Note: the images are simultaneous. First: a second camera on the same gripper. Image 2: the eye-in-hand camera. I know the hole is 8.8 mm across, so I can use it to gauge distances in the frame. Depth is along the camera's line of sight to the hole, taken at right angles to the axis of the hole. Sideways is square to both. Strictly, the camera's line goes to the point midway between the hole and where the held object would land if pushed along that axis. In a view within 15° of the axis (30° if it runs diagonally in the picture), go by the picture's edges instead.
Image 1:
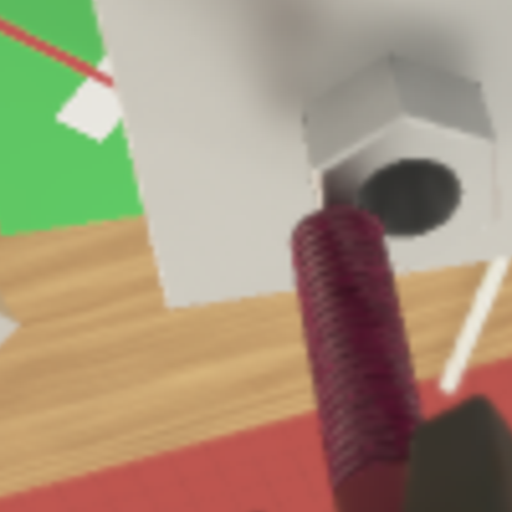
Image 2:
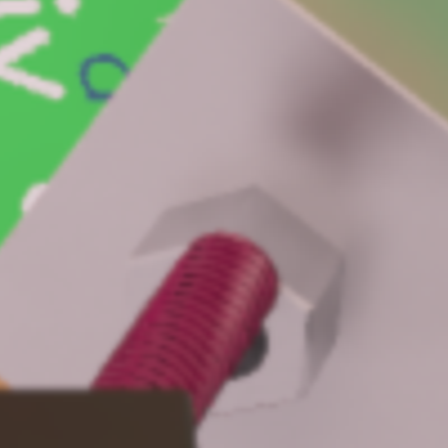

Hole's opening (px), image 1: (409, 198)
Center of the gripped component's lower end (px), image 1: (336, 237)
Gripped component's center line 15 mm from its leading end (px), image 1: (362, 374)
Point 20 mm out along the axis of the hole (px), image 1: (453, 382)
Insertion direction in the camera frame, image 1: [-0.18, -0.76, 0.62]
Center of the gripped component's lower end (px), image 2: (231, 274)
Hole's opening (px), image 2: (214, 332)
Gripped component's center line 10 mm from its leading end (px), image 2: (182, 349)
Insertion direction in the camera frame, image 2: [0.42, -0.55, 0.72]
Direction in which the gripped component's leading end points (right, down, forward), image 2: [0.42, -0.55, 0.72]
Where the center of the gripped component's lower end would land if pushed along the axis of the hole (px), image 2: (236, 266)
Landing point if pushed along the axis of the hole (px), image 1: (334, 228)
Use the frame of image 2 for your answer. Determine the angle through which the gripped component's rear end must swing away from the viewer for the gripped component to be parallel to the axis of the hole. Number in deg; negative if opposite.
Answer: 0
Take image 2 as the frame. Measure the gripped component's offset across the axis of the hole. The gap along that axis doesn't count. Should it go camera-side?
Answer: No.
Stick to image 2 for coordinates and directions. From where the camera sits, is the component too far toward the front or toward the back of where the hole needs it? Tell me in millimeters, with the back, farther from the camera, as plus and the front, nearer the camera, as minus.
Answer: -6.6 mm
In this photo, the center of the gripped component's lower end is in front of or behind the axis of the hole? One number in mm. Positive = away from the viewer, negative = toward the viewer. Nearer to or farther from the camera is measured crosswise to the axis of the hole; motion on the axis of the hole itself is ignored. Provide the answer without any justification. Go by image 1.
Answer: 1.5
